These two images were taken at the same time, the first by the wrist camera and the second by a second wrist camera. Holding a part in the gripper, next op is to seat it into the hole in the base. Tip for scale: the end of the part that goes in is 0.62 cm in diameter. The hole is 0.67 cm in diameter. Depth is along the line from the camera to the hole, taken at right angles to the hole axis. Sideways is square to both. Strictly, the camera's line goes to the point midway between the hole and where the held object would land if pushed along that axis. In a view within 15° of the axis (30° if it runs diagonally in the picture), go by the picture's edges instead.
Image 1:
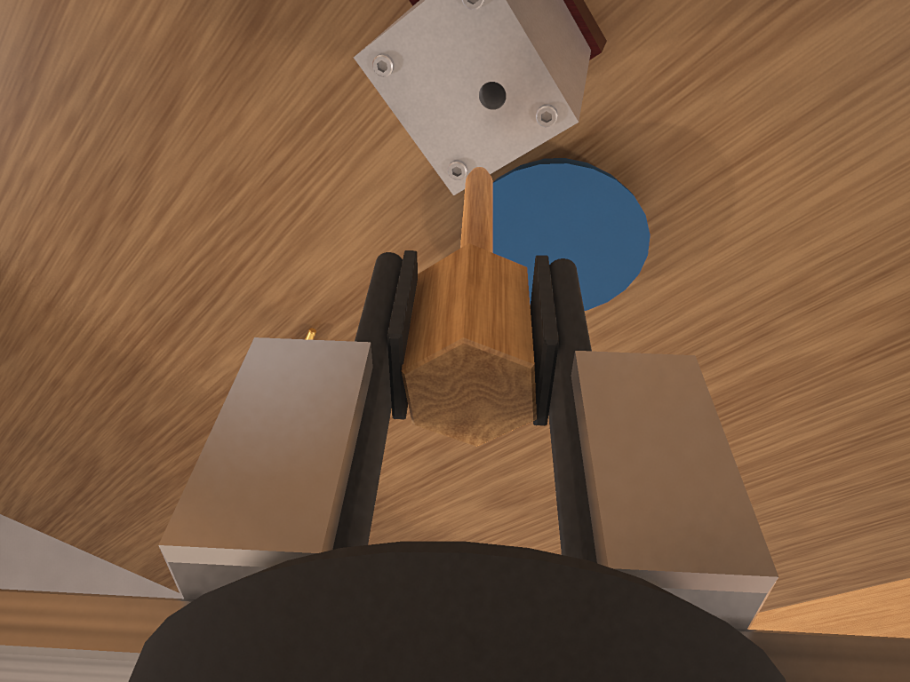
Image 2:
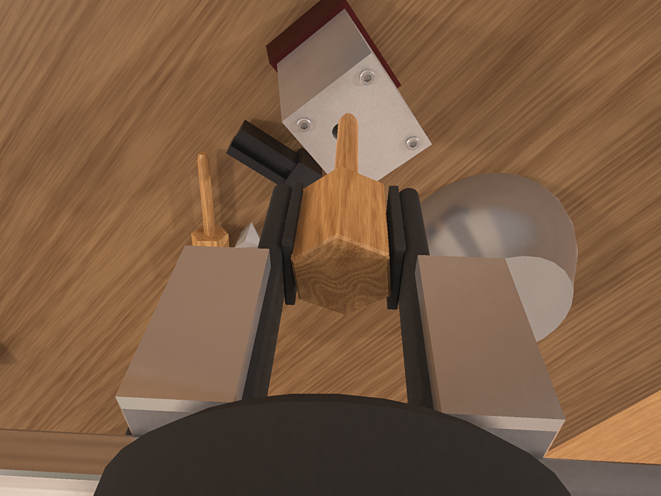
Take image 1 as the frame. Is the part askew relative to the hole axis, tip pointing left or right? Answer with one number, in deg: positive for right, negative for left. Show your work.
Tip at (479,175)
50 mm back along its center line: (474,299)
If it were straight, that would be at (428,296)
The difference has a component of 43.1 px right
At about 5.8 px/mm, that's 43.1 / 5.8 = 7.4 mm
Its rear end leans asin(7.4 / 50) = 9° that way, so its tip points left
=> -9

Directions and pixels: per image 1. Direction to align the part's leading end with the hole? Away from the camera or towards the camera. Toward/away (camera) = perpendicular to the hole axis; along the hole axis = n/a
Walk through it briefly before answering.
Image 1: tip at (479,175), hole at (492,95)
Image 2: tip at (348,119), hole at (341,131)
Let g be the gap along the axis, d the offset away from image 1's camera, and s the offset to the right in image 1
s ≈ 5.0 mm
In image 1 it looks 16.7 mm out along the axis: 0.34 g + 0.94 d - 0.04 s = 16.7
In image 2 it looks -2.9 mm out along the axis: 0.44 g - 0.7 d - 0.56 s = -2.9
Solving: g = 18.0 mm, d = 11.5 mm
=> towards

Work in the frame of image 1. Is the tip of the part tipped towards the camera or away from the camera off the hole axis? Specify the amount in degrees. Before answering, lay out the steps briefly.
Tip at (479,175)
50 mm back along its center line: (474,299)
If it were straight, that would be at (428,296)
The difference has a component of 14.3 px towards the camera
At about 4.66 px/mm, that's 14.3 / 4.66 = 3.1 mm
Its rear end leans asin(3.1 / 50) = 4° that way, so its tip points away from the camera
=> away, 4°
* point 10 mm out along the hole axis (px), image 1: (485,110)
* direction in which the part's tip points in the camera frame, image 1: [0.05, -0.61, 0.79]
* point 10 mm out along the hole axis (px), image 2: (345,144)
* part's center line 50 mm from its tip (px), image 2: (344,208)
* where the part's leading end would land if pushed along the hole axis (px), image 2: (340,98)
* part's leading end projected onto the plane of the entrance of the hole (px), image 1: (492,145)

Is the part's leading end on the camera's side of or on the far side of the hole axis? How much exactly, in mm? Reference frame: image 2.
camera's side, 12.0 mm
